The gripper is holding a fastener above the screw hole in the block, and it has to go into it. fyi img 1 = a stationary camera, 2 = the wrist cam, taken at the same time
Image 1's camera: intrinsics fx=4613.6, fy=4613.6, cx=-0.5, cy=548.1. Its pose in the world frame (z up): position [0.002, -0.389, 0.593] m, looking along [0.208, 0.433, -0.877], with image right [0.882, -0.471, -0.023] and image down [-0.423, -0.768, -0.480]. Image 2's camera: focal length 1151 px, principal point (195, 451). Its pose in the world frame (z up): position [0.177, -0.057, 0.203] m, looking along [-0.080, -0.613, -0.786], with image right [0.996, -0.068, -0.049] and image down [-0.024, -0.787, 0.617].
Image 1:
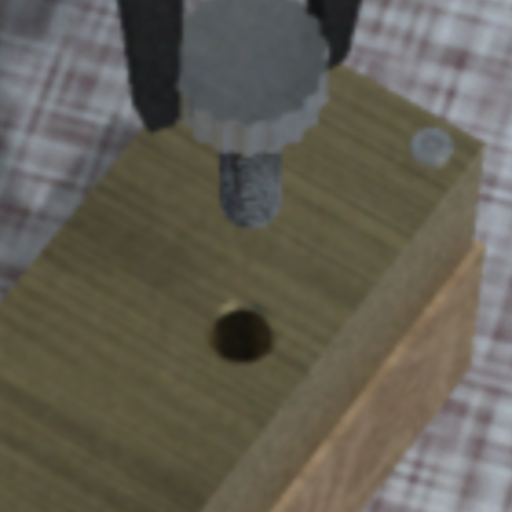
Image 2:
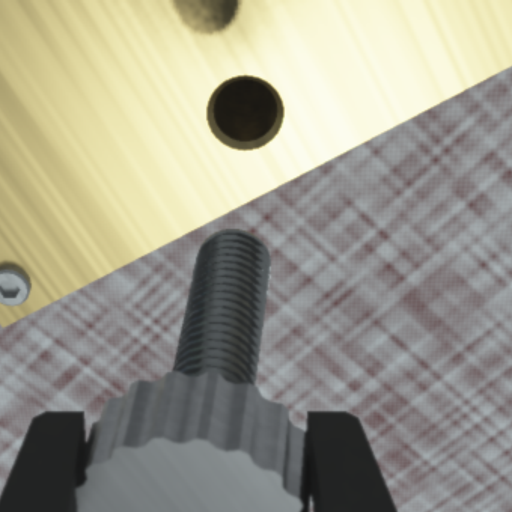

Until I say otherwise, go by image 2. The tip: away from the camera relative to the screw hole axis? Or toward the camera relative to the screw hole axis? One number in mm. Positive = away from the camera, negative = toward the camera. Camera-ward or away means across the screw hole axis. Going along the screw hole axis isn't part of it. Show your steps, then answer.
Image 2: tip at (234, 259), screw hole at (245, 113)
Image 1: tip at (250, 202), screw hole at (242, 332)
Let g be the gap along the axis, d the offset away from image 2's camera, and s the offset to the right in image 2
s ≈ -0.5 mm
In image 2 it looks 14.6 mm out along the axis: 0.37 g + 0.93 d = 14.6
In image 1 it looks 16.6 mm out along the axis: 0.52 g - 0.76 d + 0.39 s = 16.6
Solving: g = 34.9 mm, d = 1.8 mm
Answer: 1.8

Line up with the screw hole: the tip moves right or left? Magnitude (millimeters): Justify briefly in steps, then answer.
Tip at (234, 259), screw hole at (245, 113)
Gap along the axis ≈ 34.9 mm
Pushed straight in, it lands at (240, 127)
Its miss has a component of 4.2 px left
Scale that way ≈ 7.82 px/mm
Offset = 4.2 / 7.82 = 0.5 mm
Answer: right, 0.5 mm

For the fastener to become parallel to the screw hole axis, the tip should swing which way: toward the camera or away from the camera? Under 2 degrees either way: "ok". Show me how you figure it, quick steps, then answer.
If it were straight, the fastener would be seen about 29° from end-on
It's seen about 34° from end-on
Its rear end leans 34 - 29 = 5° away from the camera, so its tip points toward the camera
Answer: away
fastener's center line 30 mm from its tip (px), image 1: (249, 90)
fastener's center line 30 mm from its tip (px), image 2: (200, 453)
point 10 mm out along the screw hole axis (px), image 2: (244, 145)
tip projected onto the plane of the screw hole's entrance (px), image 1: (244, 344)
